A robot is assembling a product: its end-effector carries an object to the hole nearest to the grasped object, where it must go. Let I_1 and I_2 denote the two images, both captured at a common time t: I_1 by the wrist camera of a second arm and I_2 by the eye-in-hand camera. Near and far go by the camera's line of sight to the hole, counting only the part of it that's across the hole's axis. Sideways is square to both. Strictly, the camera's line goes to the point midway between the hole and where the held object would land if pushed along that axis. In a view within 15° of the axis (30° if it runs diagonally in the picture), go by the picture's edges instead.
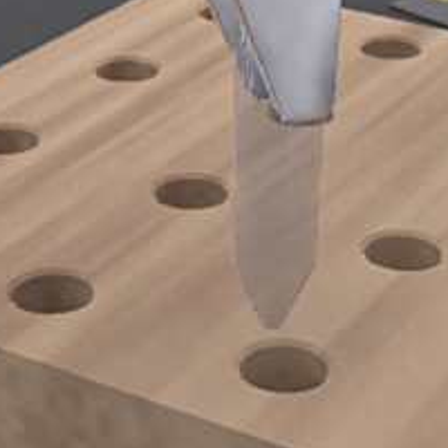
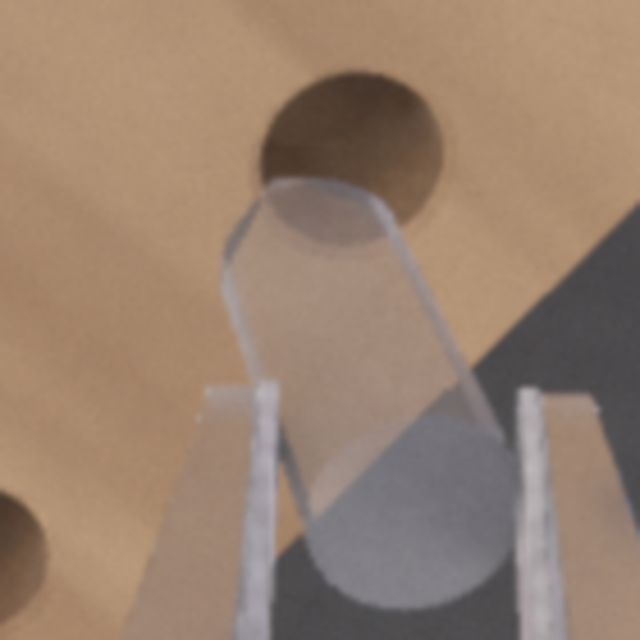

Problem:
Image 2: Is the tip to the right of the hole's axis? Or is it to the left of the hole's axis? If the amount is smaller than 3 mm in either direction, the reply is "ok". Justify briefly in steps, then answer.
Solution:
Tip at (284, 198), hole at (354, 164)
Gap along the axis ≈ 3.1 mm
Pushed straight in, it lands at (275, 176)
Its miss has a component of 76.6 px left
Scale that way ≈ 17.39 px/mm
Offset = 76.6 / 17.39 = 4.4 mm
Answer: left

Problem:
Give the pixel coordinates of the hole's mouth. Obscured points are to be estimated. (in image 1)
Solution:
(284, 365)

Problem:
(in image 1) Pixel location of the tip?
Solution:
(271, 324)

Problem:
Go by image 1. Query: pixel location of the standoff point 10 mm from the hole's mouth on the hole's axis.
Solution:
(287, 293)

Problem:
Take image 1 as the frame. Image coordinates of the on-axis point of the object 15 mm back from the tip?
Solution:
(275, 214)

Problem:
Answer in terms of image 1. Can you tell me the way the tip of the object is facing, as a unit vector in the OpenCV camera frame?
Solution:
[-0.02, 0.81, 0.58]

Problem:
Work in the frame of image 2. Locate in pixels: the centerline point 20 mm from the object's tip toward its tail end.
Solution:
(352, 360)

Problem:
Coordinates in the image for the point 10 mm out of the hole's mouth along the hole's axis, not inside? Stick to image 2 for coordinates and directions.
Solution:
(389, 236)

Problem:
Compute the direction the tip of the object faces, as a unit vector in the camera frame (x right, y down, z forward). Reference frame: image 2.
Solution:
[-0.18, -0.49, 0.85]

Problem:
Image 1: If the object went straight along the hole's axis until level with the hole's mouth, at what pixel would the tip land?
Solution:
(271, 345)

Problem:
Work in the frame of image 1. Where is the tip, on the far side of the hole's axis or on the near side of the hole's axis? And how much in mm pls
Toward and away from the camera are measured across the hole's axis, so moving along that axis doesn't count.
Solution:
4.3 mm to the far side
